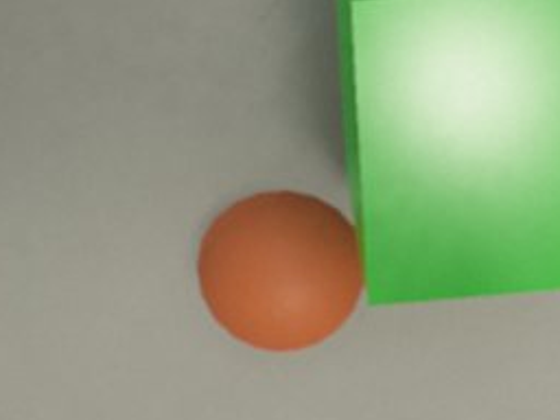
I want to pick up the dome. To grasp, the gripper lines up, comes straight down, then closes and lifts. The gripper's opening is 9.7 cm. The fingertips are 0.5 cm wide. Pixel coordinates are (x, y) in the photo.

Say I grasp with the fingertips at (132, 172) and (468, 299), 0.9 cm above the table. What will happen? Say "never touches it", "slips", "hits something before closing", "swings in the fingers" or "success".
slips
